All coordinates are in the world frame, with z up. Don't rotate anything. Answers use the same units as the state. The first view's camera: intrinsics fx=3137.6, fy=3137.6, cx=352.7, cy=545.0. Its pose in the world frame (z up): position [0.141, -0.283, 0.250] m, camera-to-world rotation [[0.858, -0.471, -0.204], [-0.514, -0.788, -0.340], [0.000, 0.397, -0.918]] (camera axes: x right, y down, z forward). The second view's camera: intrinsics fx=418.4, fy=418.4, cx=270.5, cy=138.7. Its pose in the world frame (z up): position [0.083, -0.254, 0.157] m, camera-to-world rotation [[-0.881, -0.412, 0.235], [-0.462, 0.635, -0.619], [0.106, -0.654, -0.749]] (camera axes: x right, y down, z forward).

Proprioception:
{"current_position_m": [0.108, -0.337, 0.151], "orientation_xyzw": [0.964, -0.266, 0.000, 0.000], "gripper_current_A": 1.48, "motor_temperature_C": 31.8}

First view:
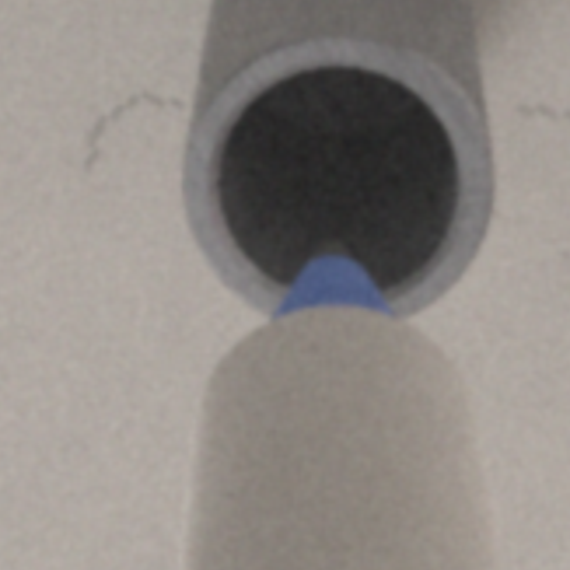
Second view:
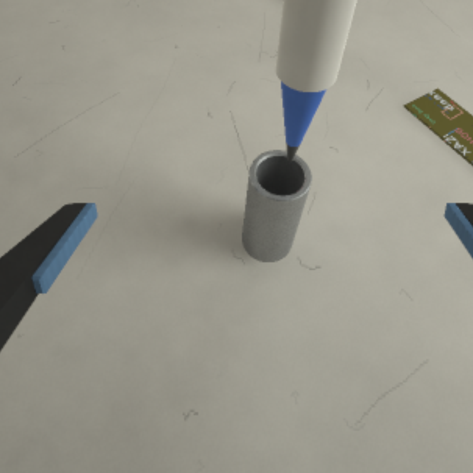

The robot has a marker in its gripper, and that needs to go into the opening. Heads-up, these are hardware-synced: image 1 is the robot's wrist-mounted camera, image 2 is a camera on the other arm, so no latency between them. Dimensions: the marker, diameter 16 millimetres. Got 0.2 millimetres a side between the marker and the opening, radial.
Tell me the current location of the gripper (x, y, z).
[0.108, -0.337, 0.151]
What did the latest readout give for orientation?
[0.964, -0.266, 0.000, 0.000]
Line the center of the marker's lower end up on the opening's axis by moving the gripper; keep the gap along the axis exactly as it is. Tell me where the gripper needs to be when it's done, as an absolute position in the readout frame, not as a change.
[0.110, -0.335, 0.151]
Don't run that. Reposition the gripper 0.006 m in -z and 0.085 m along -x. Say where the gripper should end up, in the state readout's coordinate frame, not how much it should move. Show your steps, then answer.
Now at [0.108, -0.337, 0.151]
Move by [-0.085, 0.000, -0.006]
x: 0.108 - 0.085 = 0.023
y: -0.337 + 0.000 = -0.337
z: 0.151 - 0.006 = 0.145
Answer: [0.023, -0.337, 0.145]
